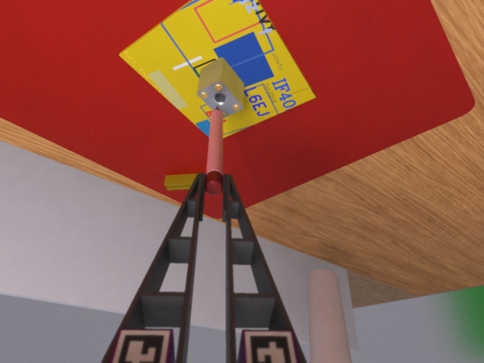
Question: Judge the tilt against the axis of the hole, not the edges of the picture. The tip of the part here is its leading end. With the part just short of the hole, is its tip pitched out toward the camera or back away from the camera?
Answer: Back away from the camera

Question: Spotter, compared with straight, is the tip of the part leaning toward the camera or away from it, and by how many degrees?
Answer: Away from the camera, 22°

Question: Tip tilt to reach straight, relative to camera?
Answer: 22° toward the camera.

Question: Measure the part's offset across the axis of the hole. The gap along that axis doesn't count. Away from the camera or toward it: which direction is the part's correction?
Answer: Toward the camera.

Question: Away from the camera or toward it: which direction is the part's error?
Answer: Away from the camera.

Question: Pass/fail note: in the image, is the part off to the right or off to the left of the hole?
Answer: Off to the left

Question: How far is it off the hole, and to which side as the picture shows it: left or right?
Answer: 1.8 mm to the left

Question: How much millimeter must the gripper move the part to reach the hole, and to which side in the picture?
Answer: 1.8 mm to the right
